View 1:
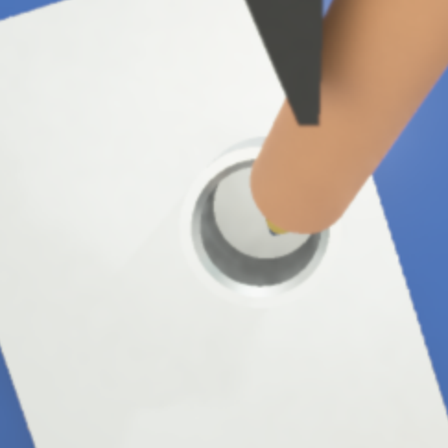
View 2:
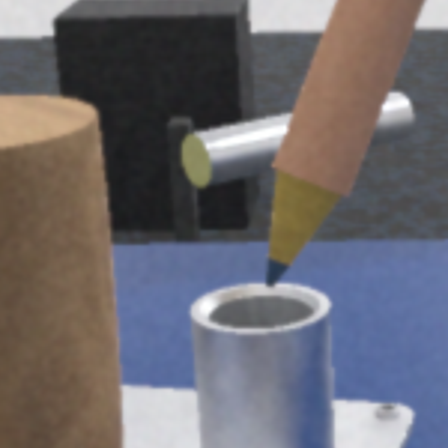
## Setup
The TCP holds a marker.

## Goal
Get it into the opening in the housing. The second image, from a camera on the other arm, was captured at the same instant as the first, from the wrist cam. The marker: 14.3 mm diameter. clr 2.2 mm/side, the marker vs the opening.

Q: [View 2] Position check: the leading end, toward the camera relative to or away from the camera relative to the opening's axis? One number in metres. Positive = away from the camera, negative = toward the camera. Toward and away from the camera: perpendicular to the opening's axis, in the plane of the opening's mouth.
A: -0.0012
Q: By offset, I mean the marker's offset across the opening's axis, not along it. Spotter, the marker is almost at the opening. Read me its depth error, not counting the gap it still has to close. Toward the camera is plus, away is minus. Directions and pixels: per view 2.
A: +1.2 mm
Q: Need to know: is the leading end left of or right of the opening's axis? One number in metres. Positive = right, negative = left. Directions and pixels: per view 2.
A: 0.0017
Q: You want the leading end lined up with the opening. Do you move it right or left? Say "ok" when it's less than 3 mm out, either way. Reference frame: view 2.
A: ok
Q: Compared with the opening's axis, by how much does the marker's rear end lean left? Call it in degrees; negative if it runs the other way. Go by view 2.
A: -24
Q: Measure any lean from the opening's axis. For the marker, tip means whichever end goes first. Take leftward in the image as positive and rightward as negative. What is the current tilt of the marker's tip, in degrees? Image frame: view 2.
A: 24°
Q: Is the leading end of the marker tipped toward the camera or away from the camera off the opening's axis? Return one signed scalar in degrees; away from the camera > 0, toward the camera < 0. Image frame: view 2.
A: -15
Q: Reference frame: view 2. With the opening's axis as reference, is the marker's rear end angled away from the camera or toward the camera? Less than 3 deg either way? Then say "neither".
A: away
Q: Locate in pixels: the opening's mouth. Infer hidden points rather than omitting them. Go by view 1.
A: (260, 228)
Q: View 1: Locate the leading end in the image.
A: (274, 231)
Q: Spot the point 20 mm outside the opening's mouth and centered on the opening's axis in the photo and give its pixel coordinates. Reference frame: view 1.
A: (256, 243)
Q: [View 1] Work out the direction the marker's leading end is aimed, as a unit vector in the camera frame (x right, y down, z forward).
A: [-0.23, 0.34, 0.91]
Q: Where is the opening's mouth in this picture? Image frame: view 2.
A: (260, 307)
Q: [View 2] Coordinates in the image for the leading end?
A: (269, 286)
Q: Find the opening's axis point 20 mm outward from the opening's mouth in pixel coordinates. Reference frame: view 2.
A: (254, 198)
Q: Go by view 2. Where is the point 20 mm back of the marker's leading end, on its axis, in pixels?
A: (310, 180)
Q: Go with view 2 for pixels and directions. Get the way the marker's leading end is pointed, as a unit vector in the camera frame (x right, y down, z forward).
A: [-0.37, 0.92, 0.11]
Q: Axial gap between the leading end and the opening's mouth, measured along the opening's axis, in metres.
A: 0.0042 m
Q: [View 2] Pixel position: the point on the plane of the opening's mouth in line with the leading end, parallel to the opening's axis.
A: (270, 308)
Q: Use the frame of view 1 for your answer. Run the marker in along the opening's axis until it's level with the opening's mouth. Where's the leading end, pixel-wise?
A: (274, 228)
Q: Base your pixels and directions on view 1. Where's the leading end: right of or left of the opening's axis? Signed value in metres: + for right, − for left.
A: 0.0021
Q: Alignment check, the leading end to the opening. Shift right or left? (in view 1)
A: left
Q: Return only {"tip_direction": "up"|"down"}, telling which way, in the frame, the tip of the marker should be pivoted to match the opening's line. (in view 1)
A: {"tip_direction": "up"}
